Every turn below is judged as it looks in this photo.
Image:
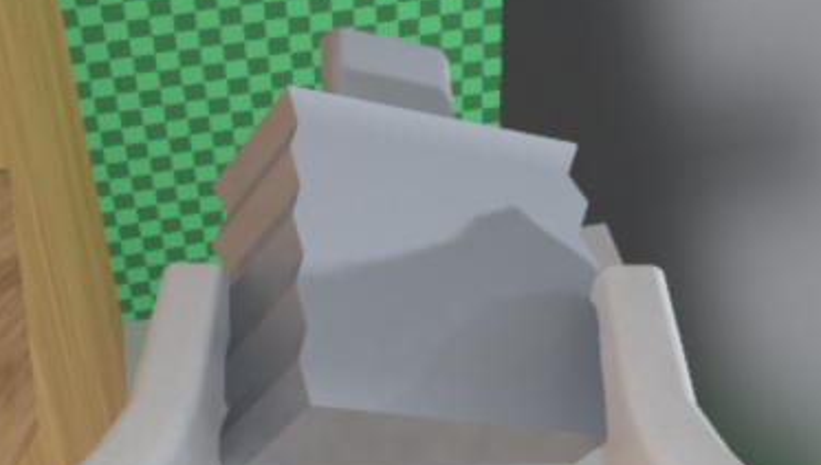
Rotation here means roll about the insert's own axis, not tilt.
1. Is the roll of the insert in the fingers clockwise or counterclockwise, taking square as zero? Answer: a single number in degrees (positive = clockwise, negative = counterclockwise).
27
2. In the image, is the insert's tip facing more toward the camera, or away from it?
away
